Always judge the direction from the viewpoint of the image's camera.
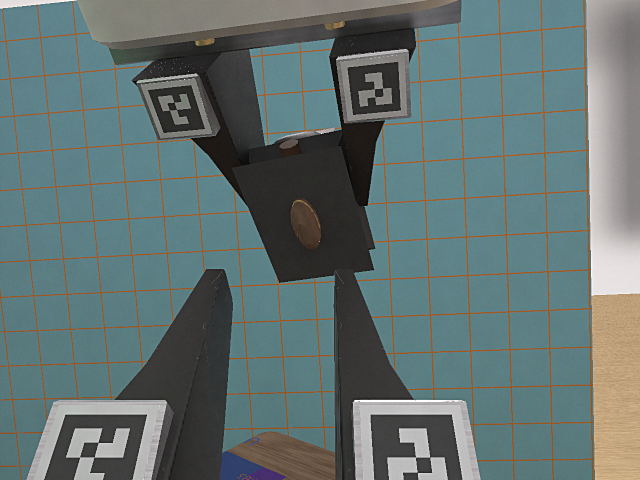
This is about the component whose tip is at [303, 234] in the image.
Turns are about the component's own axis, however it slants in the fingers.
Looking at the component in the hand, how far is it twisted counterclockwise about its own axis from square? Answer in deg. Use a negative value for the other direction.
7.1
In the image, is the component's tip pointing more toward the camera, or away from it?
toward
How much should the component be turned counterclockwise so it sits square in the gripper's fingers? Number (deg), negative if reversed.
-7.1
